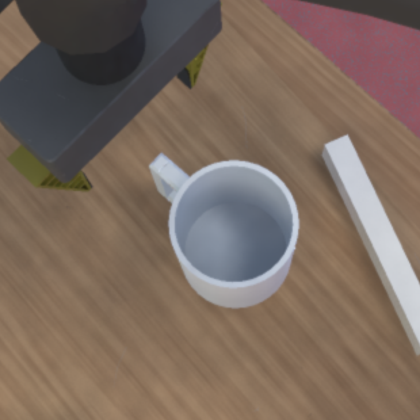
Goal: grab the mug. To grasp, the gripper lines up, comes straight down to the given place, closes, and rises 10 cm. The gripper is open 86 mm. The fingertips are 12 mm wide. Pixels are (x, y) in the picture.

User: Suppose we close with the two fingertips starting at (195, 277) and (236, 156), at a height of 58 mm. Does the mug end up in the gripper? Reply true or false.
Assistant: false
